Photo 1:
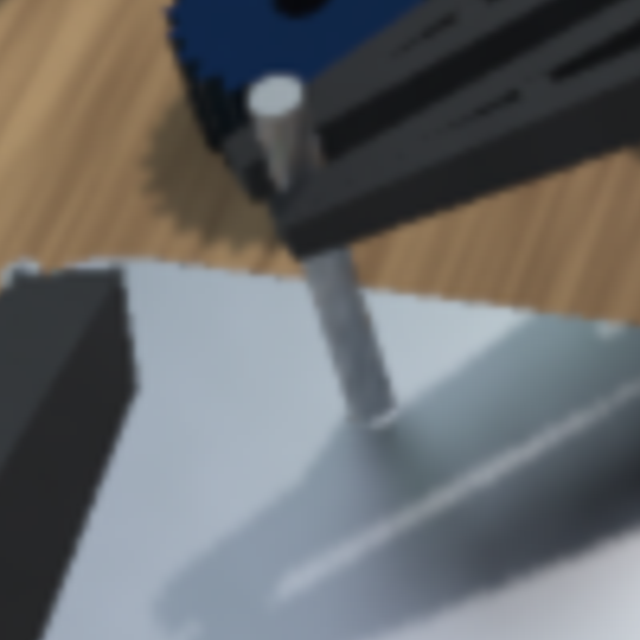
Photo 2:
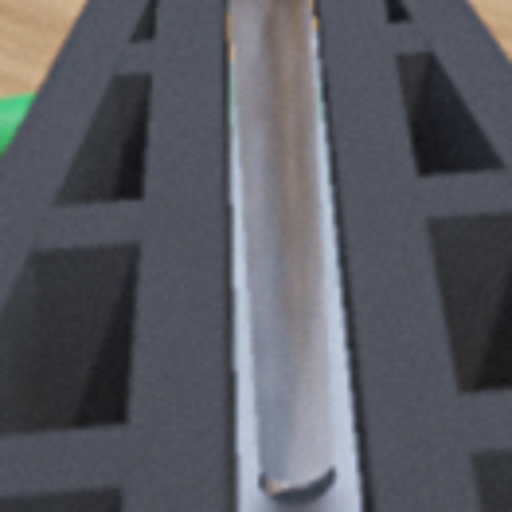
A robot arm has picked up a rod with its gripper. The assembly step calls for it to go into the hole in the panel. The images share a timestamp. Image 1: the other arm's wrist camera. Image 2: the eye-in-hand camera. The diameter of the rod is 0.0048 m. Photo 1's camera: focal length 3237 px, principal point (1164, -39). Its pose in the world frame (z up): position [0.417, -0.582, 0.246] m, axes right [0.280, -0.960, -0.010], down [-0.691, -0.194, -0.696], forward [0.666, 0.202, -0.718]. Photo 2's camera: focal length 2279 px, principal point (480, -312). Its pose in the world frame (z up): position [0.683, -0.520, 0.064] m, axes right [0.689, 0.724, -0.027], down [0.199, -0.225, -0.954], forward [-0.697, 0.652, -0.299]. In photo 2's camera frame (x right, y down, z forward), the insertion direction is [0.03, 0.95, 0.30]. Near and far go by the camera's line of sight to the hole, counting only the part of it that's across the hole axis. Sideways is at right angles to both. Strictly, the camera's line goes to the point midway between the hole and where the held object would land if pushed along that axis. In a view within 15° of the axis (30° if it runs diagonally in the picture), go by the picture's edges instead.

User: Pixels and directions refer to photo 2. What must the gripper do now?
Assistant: It's lined up and straight, so push it straight in.
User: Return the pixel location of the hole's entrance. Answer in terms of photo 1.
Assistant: (372, 410)
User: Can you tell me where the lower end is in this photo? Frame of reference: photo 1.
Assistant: (370, 401)
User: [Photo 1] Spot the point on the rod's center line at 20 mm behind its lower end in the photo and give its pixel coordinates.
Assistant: (332, 280)
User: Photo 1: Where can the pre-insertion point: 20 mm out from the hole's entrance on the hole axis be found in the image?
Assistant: (335, 289)
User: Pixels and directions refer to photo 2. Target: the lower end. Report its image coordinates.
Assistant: (296, 459)
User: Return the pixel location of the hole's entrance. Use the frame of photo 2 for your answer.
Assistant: (297, 477)
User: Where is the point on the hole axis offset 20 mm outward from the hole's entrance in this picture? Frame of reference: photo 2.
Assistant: (280, 194)
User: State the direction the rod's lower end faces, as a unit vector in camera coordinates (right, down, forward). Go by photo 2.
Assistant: [0.03, 0.95, 0.30]
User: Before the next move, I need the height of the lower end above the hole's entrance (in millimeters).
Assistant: 1.4 mm
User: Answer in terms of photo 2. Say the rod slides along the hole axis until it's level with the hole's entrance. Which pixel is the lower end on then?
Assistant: (297, 478)
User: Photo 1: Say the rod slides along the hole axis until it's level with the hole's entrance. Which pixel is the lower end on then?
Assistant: (373, 409)
